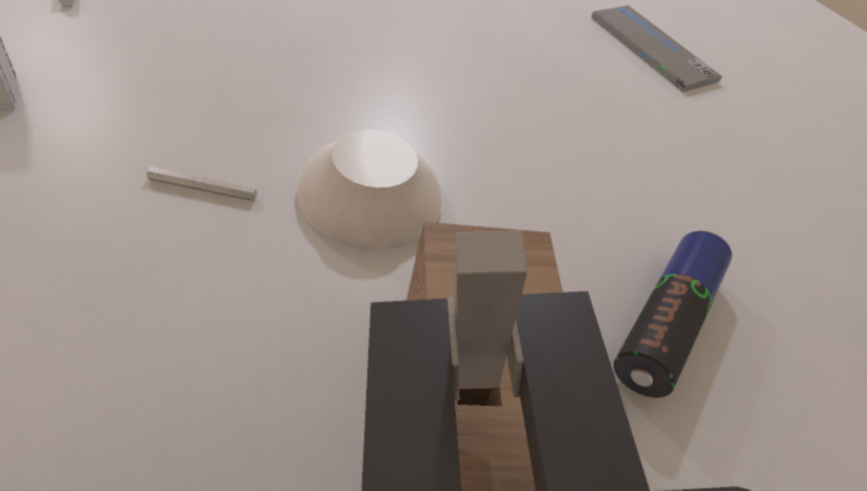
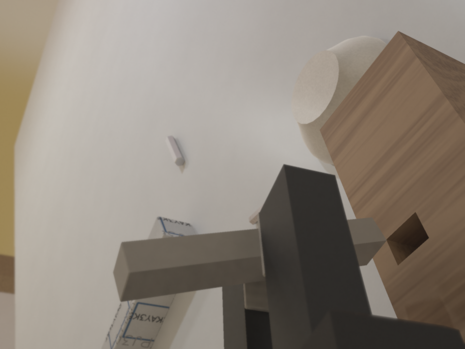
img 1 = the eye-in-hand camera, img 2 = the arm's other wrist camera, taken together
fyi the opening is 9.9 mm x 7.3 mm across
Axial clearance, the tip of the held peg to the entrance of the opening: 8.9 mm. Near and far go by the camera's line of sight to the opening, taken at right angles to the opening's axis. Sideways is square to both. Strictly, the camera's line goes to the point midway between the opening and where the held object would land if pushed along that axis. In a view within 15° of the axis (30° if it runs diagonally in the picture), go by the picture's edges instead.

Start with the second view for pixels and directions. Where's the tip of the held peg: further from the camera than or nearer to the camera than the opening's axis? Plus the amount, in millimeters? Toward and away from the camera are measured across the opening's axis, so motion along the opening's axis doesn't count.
0.9 mm further
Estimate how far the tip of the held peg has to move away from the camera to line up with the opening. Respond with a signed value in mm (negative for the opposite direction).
-0.9
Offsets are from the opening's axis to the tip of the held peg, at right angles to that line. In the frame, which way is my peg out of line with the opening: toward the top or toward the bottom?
bottom
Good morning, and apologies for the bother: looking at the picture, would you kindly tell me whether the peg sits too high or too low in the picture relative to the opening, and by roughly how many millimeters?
Too low, by 2.6 mm
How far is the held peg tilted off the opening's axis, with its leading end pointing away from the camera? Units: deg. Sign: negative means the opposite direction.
1
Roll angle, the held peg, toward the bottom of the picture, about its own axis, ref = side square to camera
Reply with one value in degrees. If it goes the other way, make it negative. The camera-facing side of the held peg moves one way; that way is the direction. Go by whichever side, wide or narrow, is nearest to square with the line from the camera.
-32
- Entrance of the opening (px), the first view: (478, 390)
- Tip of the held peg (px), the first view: (476, 373)
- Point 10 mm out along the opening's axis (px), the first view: (489, 367)
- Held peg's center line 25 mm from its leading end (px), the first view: (481, 330)
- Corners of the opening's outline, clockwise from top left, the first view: (454, 374), (498, 376), (502, 406), (457, 404)
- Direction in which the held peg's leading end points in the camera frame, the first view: [0.03, 0.48, 0.88]
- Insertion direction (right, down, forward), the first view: [-0.17, 0.65, 0.74]
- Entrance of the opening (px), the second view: (406, 238)
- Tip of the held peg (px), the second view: (370, 241)
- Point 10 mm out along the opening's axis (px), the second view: (371, 229)
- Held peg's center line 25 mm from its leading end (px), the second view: (267, 254)
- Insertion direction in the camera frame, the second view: [0.87, 0.25, 0.43]
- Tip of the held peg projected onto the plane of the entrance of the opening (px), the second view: (400, 249)
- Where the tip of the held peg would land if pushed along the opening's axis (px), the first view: (467, 394)
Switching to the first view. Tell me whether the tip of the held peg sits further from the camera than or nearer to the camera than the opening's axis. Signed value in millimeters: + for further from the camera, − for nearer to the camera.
-2.1
